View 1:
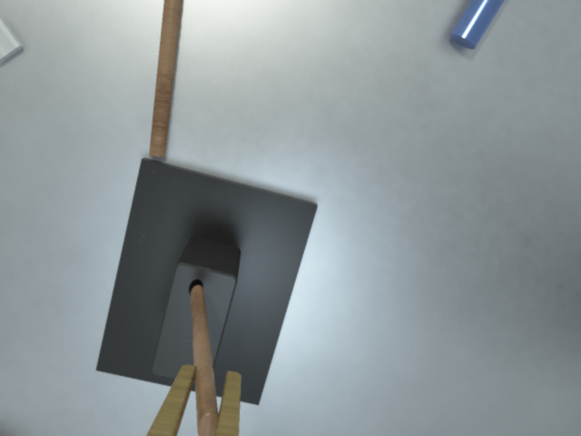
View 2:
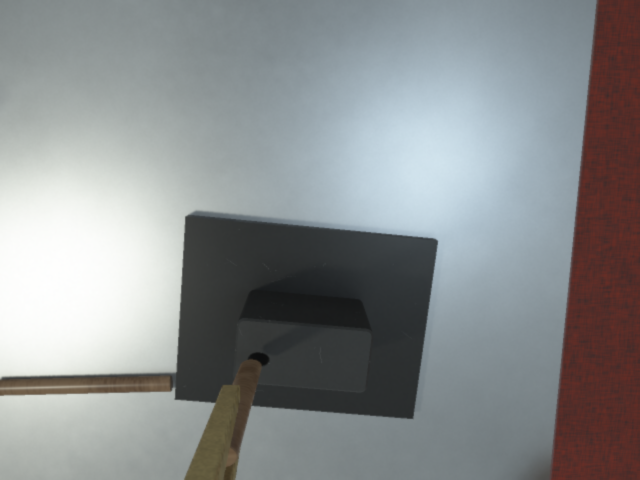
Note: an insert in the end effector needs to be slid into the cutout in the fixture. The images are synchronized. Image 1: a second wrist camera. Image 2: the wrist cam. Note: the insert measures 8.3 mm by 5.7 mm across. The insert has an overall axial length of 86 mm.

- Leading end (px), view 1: (197, 294)
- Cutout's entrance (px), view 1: (196, 288)
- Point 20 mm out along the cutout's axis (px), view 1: (189, 306)
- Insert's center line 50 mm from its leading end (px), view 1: (202, 355)
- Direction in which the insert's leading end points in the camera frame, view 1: [-0.21, -0.27, 0.94]
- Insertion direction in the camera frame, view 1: [-0.06, -0.23, 0.97]
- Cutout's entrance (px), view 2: (258, 359)
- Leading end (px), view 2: (251, 366)
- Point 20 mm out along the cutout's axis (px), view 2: (254, 380)
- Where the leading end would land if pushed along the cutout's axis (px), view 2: (253, 355)
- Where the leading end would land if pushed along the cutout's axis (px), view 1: (200, 284)
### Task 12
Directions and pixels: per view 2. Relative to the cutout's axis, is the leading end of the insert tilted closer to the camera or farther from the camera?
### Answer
Farther
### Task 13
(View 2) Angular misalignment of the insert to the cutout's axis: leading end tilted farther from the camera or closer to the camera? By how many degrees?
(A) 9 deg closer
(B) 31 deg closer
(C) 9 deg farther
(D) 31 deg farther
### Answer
C
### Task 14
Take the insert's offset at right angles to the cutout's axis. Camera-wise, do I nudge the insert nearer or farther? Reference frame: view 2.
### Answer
farther
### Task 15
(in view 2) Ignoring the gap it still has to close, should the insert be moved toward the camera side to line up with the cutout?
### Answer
No
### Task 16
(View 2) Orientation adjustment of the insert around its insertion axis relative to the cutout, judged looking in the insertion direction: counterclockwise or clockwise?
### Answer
clockwise
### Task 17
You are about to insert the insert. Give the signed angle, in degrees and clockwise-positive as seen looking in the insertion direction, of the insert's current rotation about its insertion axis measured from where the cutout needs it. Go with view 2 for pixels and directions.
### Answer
-5°
